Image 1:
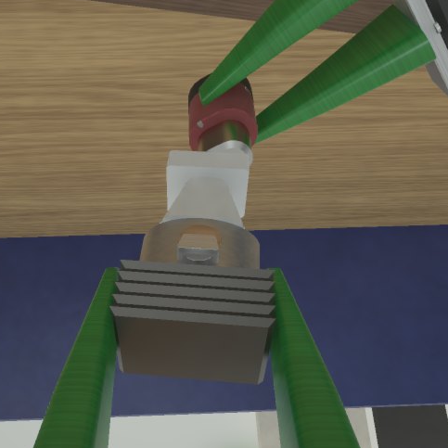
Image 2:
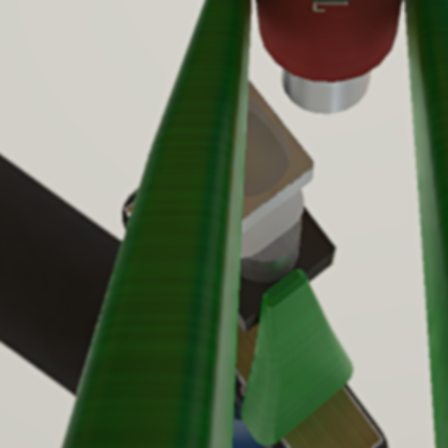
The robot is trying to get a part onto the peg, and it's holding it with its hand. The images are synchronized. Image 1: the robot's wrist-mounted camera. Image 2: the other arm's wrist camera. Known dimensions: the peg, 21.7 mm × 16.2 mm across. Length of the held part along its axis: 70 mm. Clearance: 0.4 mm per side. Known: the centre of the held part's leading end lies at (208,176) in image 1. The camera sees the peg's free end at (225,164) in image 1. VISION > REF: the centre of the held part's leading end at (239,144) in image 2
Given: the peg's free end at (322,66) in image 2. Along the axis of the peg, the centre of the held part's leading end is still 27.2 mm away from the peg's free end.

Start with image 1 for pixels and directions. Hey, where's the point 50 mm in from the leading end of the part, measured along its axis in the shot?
(196,291)
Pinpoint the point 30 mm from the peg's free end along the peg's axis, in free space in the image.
(230,215)
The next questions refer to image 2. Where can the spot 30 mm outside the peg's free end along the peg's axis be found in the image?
(319,139)
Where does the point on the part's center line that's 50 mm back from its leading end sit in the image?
(244,215)
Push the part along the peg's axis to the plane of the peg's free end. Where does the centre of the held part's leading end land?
(232,77)
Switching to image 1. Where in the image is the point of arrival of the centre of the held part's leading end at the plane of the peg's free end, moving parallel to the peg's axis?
(205,132)
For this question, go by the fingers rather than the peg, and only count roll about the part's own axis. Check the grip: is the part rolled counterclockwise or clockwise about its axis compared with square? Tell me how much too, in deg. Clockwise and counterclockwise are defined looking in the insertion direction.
0 degrees
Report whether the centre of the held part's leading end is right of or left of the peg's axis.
Left
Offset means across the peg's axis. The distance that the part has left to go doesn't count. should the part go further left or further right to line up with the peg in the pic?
further right
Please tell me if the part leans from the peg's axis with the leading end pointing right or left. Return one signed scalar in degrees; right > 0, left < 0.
+6
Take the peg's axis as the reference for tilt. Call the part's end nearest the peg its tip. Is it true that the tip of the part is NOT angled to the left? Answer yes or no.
yes
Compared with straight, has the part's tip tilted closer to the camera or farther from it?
Closer to the camera.
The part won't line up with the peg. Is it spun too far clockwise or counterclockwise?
It's spun 30° too far clockwise.
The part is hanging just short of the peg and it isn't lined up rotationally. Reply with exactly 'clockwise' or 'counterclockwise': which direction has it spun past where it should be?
clockwise
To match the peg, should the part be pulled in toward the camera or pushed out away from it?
Pushed out
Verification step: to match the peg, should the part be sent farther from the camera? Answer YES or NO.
YES
